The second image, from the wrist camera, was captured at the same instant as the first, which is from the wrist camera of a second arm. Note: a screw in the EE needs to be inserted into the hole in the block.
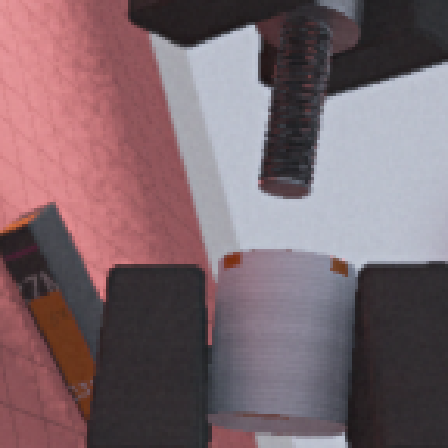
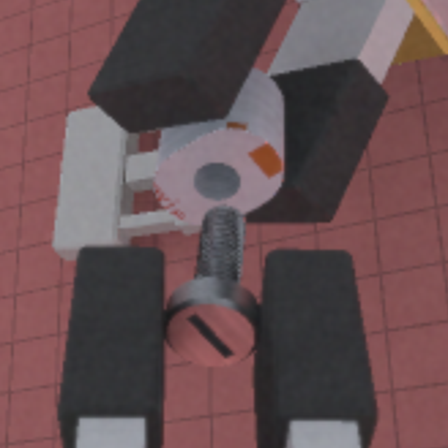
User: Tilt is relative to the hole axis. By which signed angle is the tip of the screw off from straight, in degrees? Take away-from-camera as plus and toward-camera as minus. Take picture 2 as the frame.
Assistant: +3°

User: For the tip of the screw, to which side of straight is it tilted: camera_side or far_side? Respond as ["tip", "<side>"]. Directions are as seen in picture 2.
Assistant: ["tip", "far_side"]

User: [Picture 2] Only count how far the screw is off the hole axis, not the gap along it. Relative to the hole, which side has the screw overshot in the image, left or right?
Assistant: Right

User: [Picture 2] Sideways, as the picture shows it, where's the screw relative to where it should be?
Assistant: Too far right

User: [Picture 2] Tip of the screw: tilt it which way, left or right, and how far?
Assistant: 2° to the left

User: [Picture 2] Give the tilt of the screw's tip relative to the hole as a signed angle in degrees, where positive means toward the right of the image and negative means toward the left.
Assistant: +2°

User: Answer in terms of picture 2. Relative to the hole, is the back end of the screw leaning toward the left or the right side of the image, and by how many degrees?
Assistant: Toward the left side, 2 degrees
